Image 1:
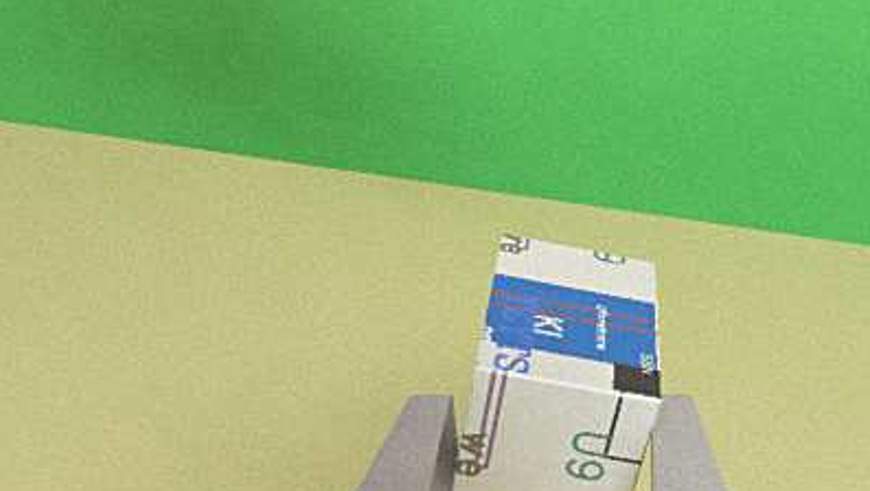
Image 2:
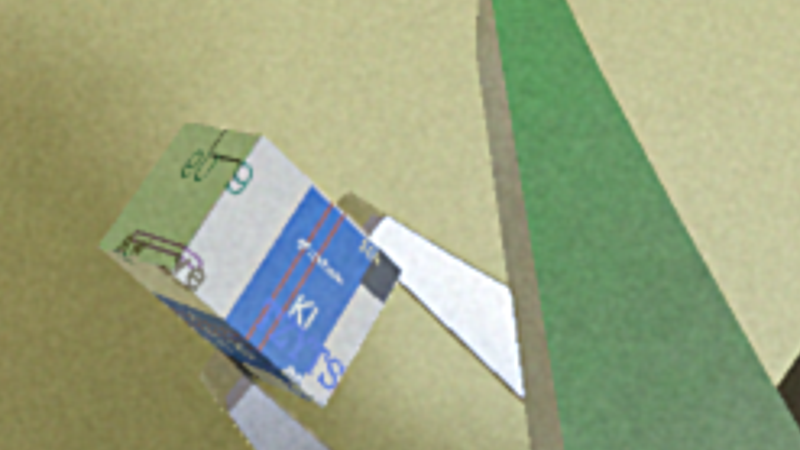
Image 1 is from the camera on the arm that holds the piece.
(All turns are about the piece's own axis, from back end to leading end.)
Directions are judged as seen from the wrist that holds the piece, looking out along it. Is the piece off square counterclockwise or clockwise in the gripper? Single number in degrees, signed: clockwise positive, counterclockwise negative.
13
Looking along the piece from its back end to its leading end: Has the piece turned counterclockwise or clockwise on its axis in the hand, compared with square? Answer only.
clockwise
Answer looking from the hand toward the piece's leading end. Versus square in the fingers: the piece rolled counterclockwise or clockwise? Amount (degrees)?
clockwise, 13 deg
